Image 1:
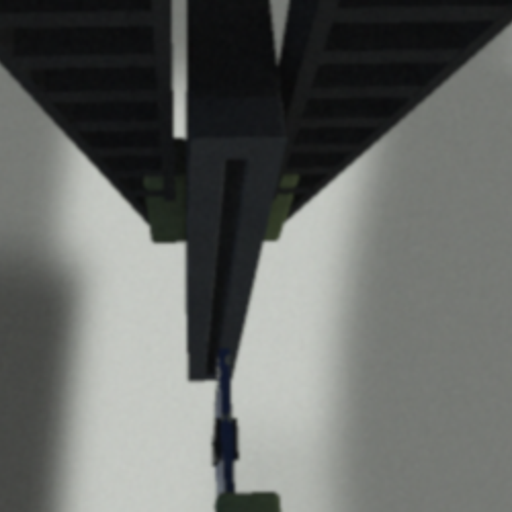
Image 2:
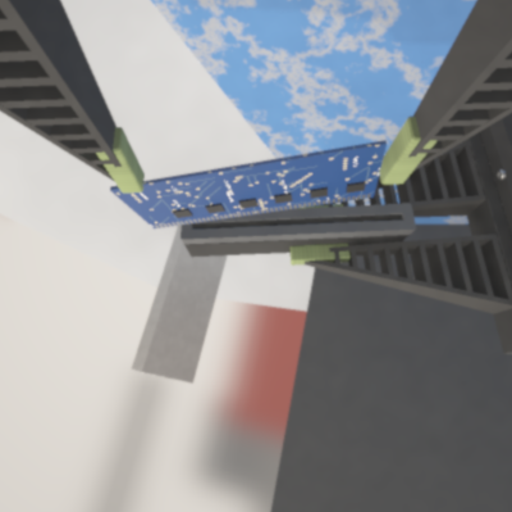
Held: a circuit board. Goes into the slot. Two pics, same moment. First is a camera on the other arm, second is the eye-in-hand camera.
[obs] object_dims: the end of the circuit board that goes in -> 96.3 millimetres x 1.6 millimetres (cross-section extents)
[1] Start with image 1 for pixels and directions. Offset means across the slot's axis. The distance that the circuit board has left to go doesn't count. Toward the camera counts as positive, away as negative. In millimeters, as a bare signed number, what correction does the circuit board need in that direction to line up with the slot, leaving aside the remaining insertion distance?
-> 17.4

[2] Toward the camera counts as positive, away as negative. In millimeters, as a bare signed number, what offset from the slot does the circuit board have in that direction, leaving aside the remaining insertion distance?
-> -17.4

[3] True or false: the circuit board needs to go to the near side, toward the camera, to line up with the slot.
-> True

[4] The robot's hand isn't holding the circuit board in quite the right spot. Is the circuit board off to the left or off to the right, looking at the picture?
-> It's off to the left.

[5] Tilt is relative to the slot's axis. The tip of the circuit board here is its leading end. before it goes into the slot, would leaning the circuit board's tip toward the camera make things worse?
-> yes
